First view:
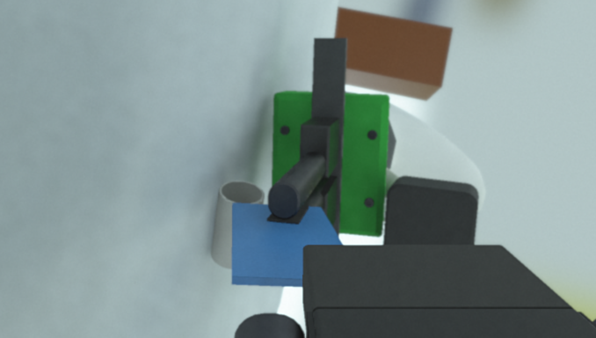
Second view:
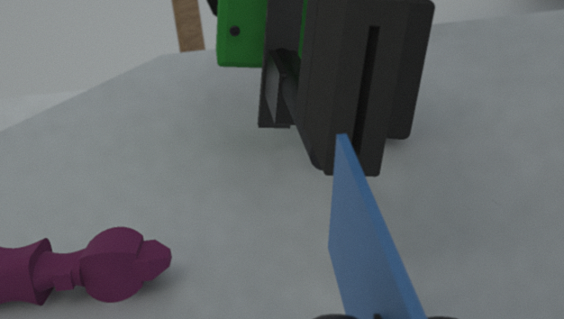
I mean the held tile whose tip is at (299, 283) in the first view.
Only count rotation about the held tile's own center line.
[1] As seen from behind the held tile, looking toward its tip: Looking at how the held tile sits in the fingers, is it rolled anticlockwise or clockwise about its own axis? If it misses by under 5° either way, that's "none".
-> none

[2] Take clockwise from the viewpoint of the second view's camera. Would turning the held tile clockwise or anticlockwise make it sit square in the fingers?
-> Clockwise

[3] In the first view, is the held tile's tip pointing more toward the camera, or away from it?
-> Toward

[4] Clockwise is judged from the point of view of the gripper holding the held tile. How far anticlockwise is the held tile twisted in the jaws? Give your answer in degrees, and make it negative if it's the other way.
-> +3

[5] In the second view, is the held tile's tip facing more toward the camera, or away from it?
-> Away
